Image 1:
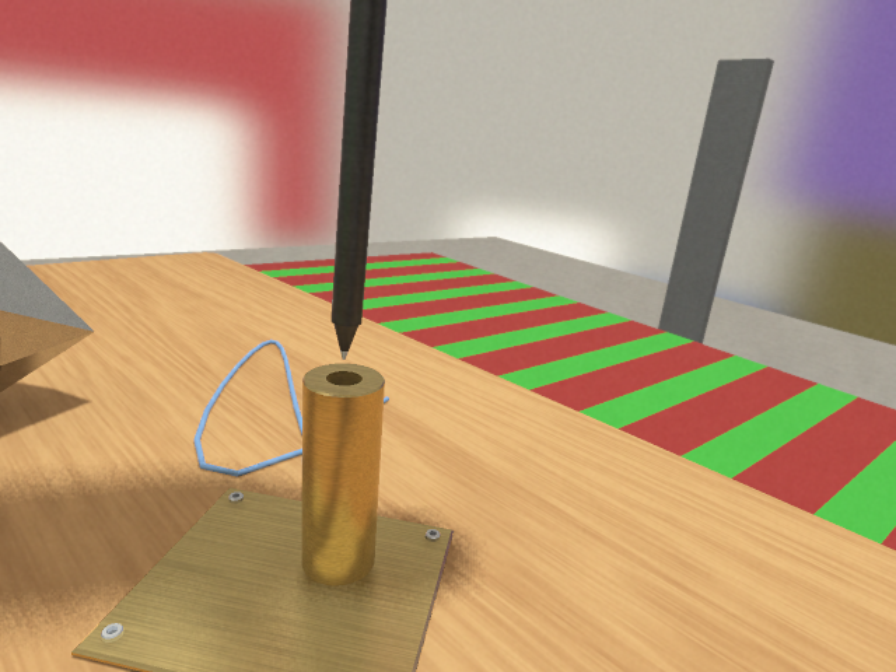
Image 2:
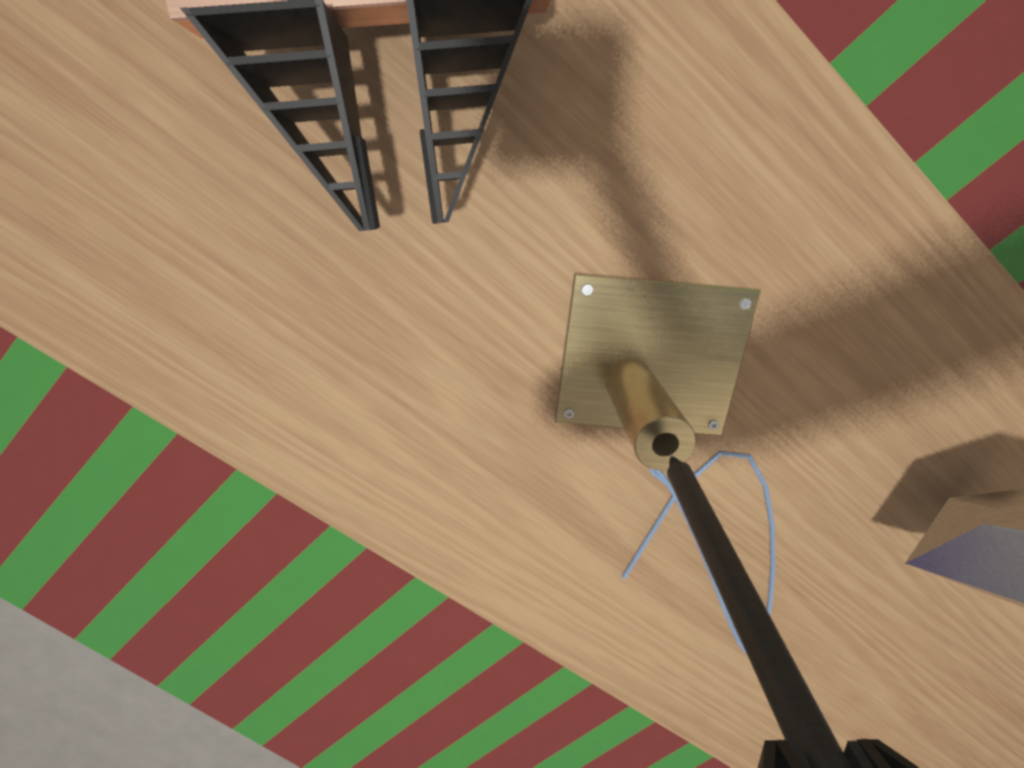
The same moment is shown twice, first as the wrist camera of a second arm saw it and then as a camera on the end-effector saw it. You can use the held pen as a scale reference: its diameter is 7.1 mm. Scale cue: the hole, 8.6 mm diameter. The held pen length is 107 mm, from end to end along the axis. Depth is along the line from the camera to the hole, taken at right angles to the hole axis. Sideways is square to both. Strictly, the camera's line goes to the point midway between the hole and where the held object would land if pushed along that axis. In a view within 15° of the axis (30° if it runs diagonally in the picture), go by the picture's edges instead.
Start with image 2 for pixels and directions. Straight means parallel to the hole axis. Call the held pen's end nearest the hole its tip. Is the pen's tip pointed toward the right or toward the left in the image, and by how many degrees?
Toward the right, 2°
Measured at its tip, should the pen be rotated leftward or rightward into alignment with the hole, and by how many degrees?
Leftward, 2°
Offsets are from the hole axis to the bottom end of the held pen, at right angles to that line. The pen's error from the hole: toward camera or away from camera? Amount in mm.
Away from camera, 1.5 mm.
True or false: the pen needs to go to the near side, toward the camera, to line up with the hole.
True
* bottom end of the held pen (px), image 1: (343, 359)
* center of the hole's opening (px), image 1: (344, 378)
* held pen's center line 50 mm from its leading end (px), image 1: (359, 138)
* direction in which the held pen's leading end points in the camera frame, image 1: [-0.13, 0.94, 0.32]
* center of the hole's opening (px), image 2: (665, 444)
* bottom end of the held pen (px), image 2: (670, 455)
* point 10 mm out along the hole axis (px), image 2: (674, 461)
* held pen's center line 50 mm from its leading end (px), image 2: (728, 573)
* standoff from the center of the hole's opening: 4.3 mm
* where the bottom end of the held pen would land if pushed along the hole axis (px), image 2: (666, 448)
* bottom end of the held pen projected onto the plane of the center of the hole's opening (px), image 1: (343, 375)
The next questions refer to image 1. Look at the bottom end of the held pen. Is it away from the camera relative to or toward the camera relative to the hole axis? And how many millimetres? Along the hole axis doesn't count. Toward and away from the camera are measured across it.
away, 1.5 mm
